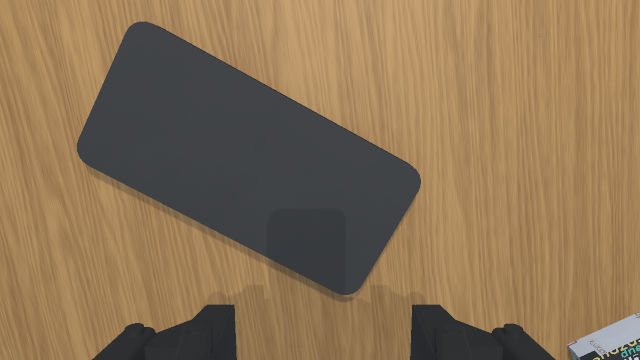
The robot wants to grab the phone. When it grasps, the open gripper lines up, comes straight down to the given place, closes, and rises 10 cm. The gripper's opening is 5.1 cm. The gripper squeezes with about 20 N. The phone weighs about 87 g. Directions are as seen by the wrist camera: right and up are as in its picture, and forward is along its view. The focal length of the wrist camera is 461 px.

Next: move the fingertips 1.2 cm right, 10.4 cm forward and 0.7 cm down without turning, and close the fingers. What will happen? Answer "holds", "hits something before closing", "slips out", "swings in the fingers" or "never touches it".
hits something before closing

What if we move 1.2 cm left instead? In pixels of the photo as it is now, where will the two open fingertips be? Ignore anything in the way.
(196, 333) and (371, 334)

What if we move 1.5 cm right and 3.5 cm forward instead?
(294, 302) and (433, 302)
